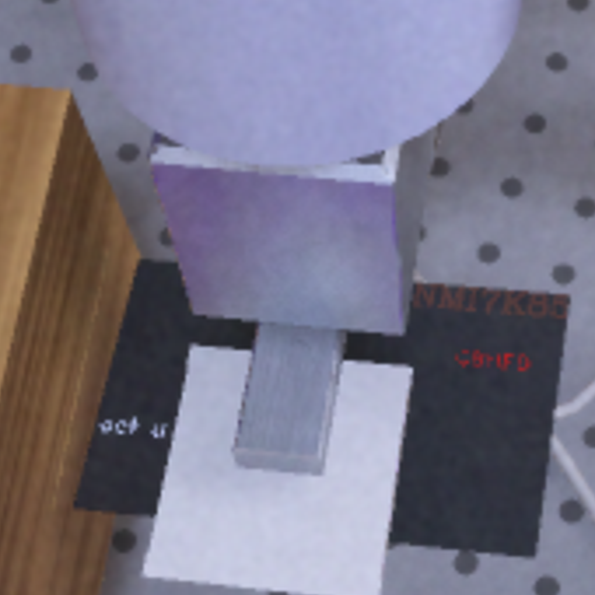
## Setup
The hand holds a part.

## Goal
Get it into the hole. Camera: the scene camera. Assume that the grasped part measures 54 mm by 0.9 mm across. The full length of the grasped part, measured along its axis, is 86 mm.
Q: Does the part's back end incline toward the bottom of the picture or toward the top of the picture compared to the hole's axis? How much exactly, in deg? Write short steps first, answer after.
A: Tip at (107, 379)
50 mm back along its center line: (362, 403)
If it were straight, that would be at (364, 405)
The difference has a component of 1.4 px toward the top of the picture
At about 5.32 px/mm, that's 1.4 / 5.32 = 0.3 mm
Its back end leans asin(0.3 / 50) = 0° that way
So: 0°
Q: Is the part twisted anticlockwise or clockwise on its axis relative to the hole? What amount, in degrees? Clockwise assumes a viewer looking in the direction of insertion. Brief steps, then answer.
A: Across its tip, its midline runs from (74, 501) to (137, 265)
Matched to the hole, that would run from (77, 505) to (134, 260)
So it's rolled about 5° clockwise
So: clockwise, 5°
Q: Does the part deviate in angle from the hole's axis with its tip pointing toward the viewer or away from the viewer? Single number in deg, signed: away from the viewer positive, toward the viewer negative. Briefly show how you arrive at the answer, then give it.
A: If it were straight, the part would be seen about 75° from end-on
It's seen about 71° from end-on
Its back end leans 75 - 71 = 4° toward the viewer, so its tip points away from the viewer
So: 4
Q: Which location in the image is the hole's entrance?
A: (80, 376)
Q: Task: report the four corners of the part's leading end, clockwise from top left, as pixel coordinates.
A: (136, 264), (137, 266), (75, 502), (74, 500)
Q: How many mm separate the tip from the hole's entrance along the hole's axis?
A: 5.2 mm
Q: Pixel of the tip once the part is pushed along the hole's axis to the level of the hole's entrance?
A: (80, 376)
